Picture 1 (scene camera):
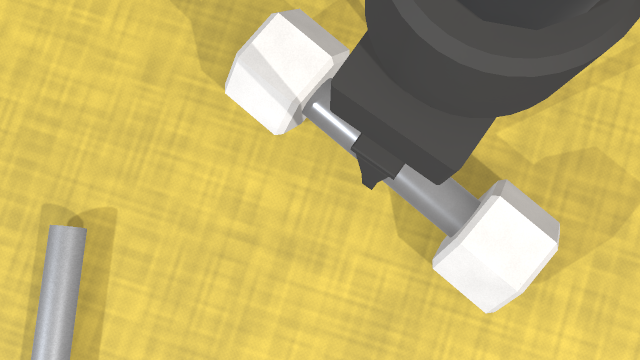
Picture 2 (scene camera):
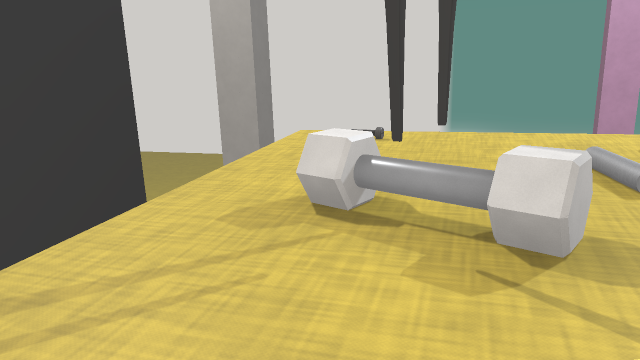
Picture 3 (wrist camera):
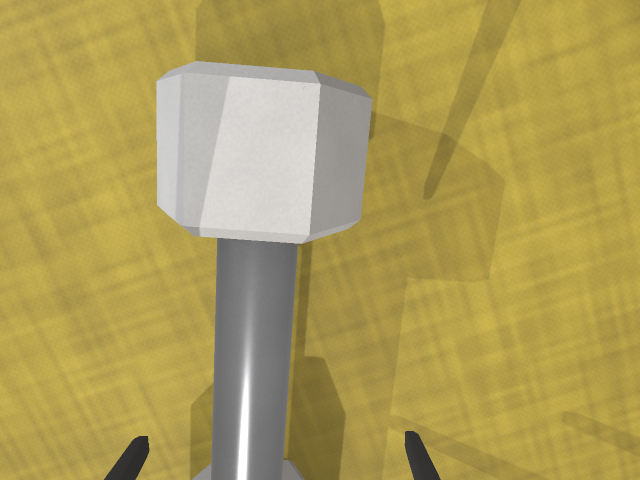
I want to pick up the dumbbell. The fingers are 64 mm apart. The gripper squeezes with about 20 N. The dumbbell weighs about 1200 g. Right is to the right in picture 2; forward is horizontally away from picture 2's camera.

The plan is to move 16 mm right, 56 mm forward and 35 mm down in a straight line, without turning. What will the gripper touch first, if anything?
The dumbbell
